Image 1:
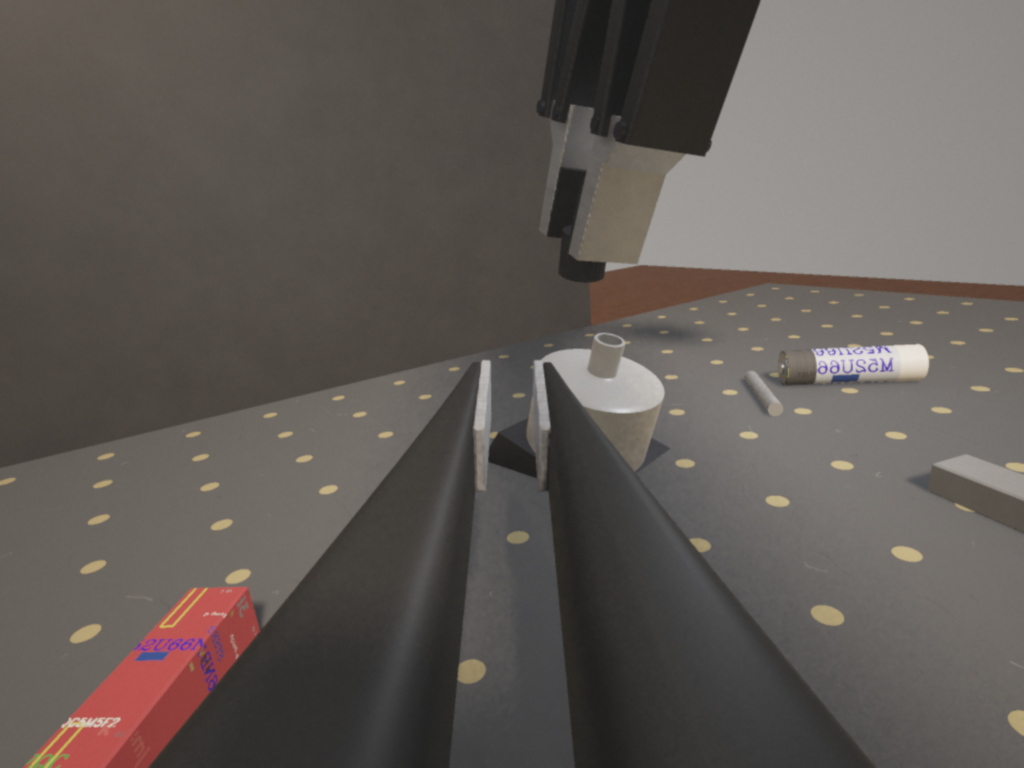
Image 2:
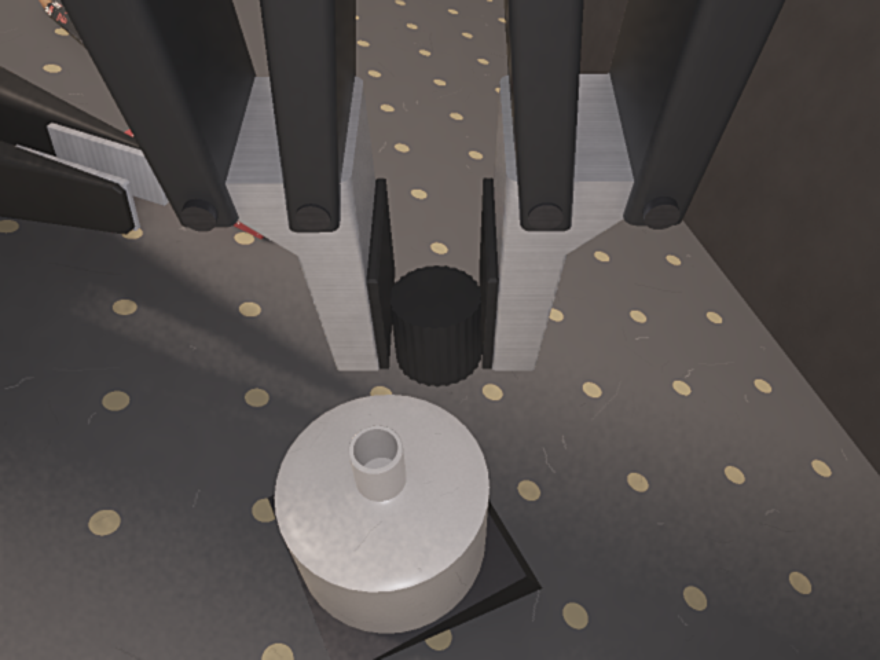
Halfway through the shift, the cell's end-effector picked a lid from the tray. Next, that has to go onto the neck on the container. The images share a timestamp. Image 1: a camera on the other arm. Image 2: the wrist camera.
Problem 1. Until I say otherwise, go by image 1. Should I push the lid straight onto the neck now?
Not yet. Tilt the lid's back end 4 degrees to the right and 4 degrees away from the viewer, pivoting on its leading end. Shift the lid 15.6 mm to the right and 6.9 mm toward the viewer. Then push it straight on.
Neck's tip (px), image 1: [609, 339]
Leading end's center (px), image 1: [581, 274]
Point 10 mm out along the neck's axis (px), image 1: [615, 315]
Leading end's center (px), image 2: [438, 353]
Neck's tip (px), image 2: [375, 448]
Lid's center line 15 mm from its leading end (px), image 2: [435, 299]
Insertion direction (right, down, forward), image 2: [0.02, 0.63, 0.78]
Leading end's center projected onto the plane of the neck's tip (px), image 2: [440, 409]
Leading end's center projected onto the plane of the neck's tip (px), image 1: [571, 324]

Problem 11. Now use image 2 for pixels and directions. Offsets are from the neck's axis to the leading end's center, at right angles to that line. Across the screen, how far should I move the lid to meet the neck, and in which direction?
15.1 mm to the left

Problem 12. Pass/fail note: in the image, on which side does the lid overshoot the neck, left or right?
Right
